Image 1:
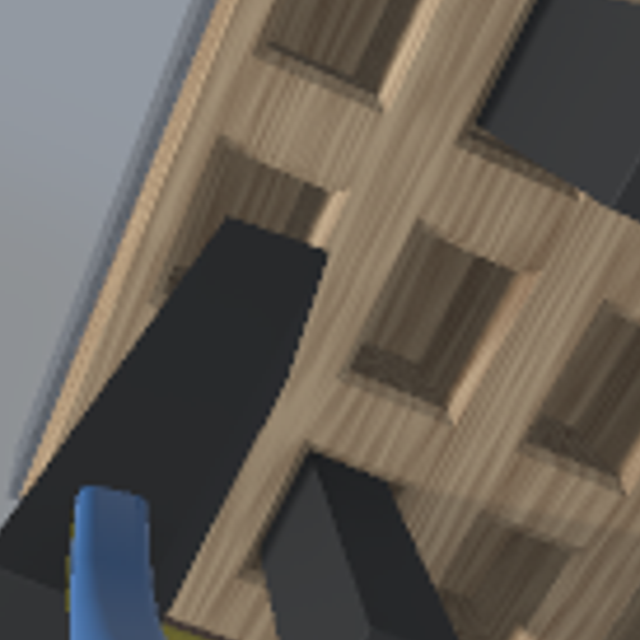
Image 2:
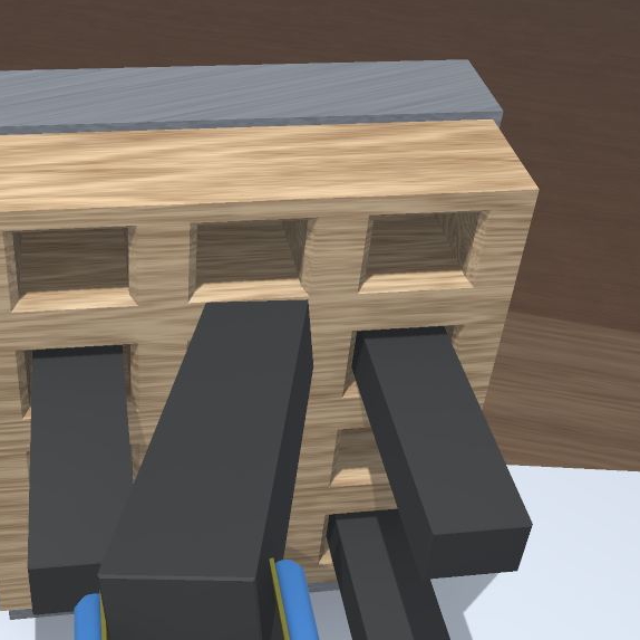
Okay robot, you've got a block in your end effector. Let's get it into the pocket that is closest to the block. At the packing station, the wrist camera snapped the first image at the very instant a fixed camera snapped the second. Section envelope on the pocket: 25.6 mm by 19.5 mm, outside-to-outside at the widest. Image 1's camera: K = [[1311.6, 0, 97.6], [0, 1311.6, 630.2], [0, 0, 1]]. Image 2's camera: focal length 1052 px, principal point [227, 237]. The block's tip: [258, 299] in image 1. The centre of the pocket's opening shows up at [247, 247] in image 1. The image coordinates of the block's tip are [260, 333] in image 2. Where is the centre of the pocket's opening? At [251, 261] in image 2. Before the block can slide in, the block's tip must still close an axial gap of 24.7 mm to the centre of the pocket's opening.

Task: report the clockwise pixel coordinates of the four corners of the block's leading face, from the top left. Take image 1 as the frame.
[227, 214], [331, 250], [287, 379], [192, 344]
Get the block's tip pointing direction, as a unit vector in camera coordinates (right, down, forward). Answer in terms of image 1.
[0.34, -0.60, 0.72]
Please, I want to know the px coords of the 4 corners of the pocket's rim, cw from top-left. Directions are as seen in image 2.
[198, 229], [309, 224], [302, 290], [196, 296]
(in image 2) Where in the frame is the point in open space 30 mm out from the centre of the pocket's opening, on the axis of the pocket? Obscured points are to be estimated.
[273, 348]
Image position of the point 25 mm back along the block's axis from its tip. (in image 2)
[244, 392]
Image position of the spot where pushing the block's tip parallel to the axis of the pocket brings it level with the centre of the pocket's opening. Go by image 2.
[243, 263]
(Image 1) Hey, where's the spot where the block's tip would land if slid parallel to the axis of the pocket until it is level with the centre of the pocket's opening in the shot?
[245, 260]
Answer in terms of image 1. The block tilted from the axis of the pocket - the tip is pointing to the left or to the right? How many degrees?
19° right
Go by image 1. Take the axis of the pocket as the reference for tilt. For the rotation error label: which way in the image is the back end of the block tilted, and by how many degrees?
Left, 19°
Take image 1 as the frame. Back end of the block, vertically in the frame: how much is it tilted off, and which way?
10°, down
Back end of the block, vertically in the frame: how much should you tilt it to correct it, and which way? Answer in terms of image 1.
10°, up
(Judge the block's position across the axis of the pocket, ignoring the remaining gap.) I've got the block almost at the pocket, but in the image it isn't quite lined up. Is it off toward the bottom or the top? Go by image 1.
bottom
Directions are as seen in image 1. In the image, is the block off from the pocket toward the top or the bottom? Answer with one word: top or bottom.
bottom
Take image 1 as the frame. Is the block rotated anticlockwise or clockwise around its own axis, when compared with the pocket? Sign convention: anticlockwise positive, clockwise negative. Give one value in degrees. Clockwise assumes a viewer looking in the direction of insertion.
+8
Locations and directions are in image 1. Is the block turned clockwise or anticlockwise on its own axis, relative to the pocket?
Anticlockwise
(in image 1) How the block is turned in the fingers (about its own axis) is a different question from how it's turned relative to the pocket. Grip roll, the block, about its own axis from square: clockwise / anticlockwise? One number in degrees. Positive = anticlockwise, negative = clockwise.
-2
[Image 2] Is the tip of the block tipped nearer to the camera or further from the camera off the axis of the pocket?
Further
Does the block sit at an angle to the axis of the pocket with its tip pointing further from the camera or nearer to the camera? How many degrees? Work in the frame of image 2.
18° further
